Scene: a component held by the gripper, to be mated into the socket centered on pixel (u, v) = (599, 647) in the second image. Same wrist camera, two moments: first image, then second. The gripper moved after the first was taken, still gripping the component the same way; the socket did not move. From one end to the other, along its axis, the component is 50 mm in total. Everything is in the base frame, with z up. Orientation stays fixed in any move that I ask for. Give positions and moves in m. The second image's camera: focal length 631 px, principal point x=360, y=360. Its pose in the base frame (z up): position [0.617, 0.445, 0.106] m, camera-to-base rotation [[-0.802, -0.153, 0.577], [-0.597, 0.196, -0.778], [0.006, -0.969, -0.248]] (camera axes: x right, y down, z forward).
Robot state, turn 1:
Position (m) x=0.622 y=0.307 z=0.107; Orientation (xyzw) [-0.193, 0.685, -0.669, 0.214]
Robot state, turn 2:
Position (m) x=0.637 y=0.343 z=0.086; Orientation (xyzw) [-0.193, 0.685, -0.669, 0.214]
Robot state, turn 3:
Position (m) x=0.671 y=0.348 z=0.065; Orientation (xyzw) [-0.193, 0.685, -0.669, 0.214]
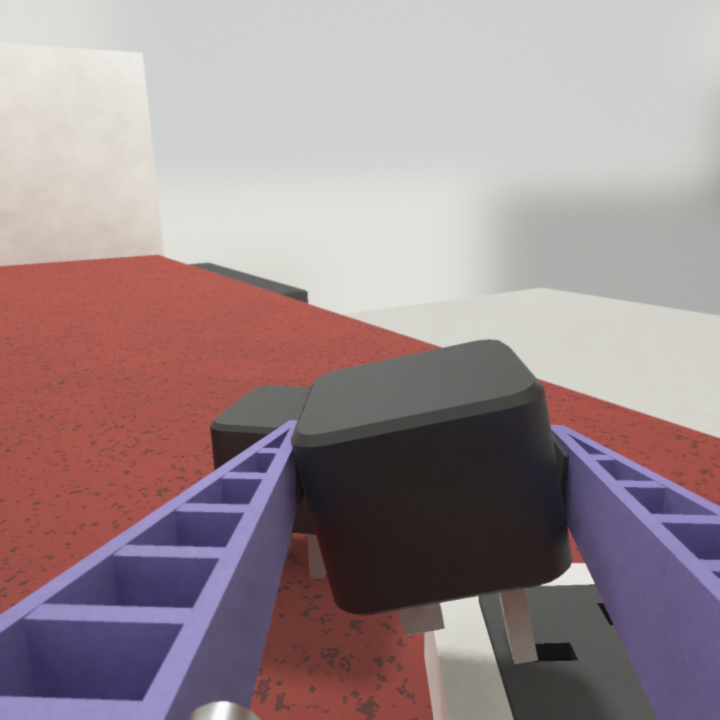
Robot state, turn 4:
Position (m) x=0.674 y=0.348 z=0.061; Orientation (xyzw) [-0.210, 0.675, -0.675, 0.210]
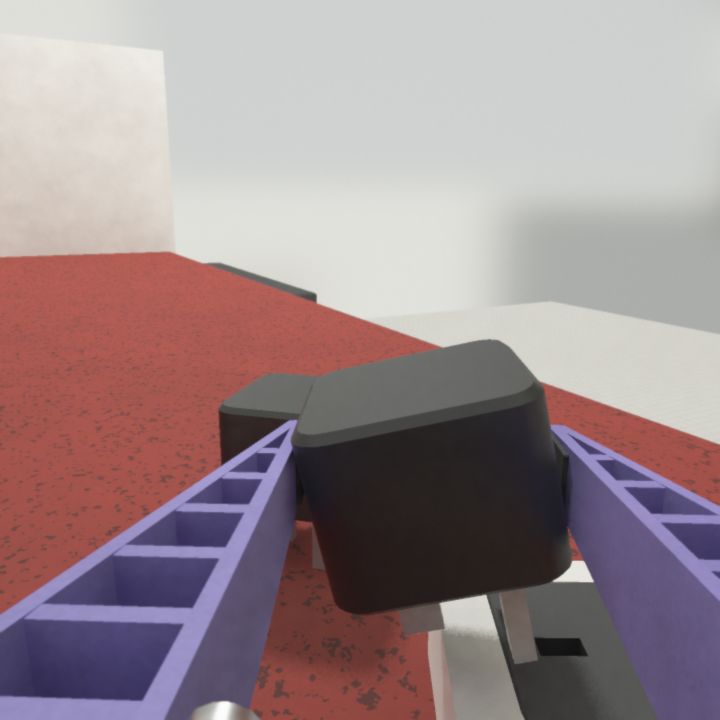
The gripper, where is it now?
x=0.674 y=0.348 z=0.061

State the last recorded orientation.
[-0.210, 0.675, -0.675, 0.210]

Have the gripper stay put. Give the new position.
x=0.674 y=0.348 z=0.061

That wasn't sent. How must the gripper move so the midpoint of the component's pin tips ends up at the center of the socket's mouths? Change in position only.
x=-0.023 y=-0.014 z=-0.004

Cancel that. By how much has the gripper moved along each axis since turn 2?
x=0.037 y=0.005 z=-0.025
